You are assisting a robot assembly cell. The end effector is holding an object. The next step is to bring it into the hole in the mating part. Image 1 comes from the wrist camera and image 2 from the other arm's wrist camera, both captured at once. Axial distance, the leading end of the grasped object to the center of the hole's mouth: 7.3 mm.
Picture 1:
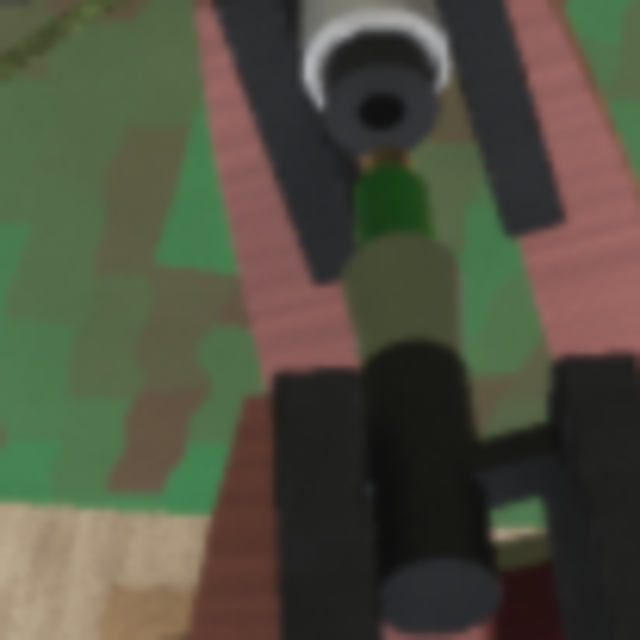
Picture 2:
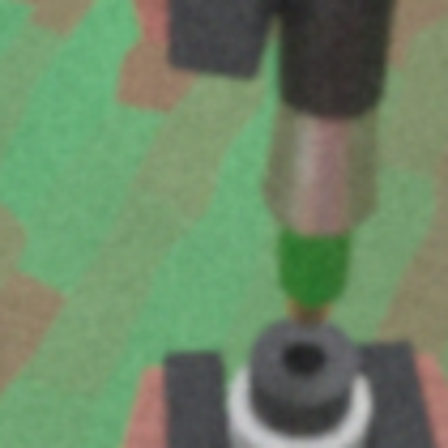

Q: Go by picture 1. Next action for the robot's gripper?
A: It's lined up and straight, so slide it straight in.
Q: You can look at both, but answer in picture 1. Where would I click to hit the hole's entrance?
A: (382, 111)
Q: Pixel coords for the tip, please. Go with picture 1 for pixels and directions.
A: (387, 161)
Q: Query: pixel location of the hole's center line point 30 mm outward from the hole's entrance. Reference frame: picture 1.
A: (409, 343)
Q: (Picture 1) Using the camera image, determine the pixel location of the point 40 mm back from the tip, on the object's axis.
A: (428, 511)
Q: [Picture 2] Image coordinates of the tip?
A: (309, 310)
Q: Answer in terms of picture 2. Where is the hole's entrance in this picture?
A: (304, 359)
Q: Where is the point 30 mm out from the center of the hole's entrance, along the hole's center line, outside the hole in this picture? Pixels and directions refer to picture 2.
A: (326, 121)
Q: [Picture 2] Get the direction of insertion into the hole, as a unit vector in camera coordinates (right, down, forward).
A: [-0.01, 0.78, 0.63]
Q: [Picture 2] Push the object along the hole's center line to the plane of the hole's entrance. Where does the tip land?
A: (304, 359)
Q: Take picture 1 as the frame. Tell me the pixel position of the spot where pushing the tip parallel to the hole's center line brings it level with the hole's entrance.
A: (382, 111)
